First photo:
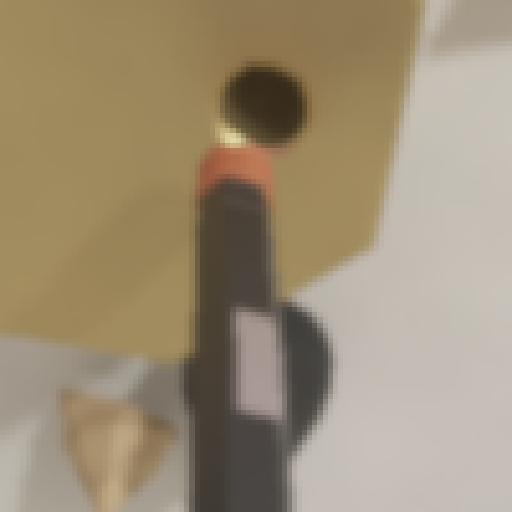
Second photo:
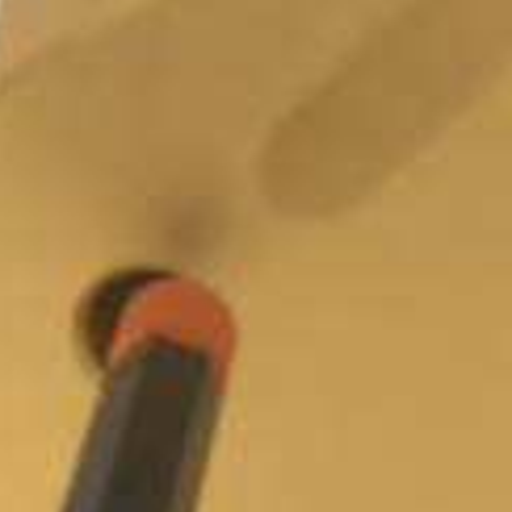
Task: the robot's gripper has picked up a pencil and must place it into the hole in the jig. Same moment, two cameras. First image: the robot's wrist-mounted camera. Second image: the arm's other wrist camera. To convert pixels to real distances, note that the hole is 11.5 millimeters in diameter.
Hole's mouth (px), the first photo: (263, 111)
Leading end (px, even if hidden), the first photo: (234, 175)
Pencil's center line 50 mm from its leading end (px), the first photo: (239, 376)
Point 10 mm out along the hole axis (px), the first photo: (256, 144)
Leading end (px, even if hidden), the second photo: (182, 327)
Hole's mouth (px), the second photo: (148, 335)
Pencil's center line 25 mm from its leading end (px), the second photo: (138, 479)
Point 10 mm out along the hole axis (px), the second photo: (145, 384)
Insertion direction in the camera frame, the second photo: [-0.02, -0.60, 0.80]
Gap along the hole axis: 9 mm
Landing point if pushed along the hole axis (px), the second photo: (183, 284)
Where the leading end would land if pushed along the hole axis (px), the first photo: (241, 144)
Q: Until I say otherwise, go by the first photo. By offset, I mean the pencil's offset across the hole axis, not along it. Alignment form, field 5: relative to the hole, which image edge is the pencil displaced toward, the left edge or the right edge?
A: Left edge
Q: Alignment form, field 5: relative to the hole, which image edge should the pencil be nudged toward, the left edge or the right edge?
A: Right edge
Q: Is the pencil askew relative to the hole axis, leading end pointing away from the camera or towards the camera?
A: Away
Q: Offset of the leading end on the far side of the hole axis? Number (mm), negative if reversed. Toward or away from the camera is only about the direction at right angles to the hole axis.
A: +5
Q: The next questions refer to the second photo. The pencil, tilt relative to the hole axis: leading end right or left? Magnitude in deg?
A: Right, 6 deg
